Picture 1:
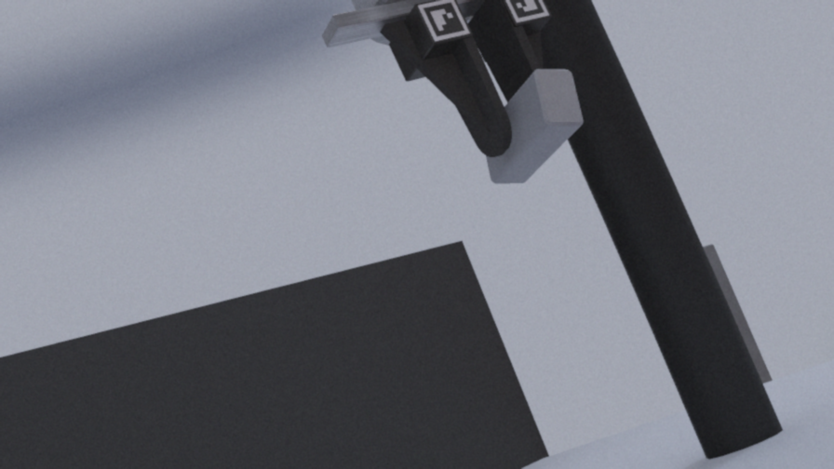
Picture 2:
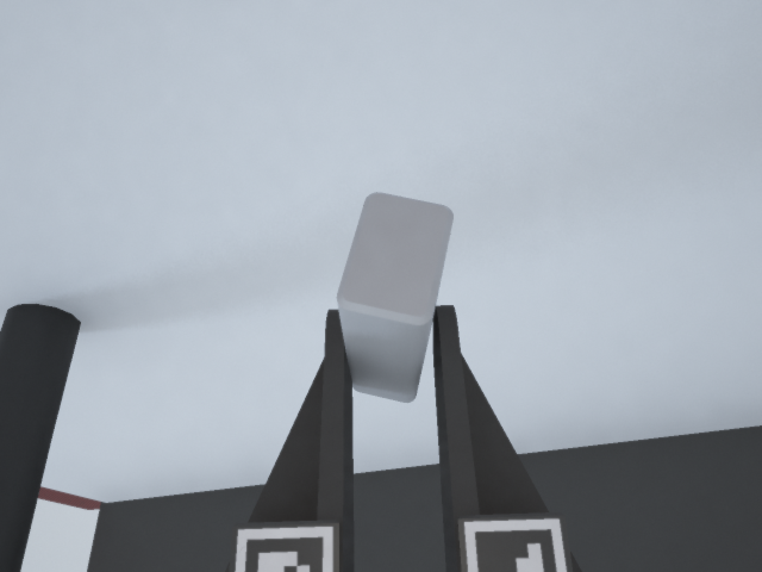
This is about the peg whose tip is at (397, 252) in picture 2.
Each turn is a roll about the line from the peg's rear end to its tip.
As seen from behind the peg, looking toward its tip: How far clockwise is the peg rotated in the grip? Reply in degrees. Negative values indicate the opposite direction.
-15
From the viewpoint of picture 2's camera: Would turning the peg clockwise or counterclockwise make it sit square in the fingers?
counterclockwise
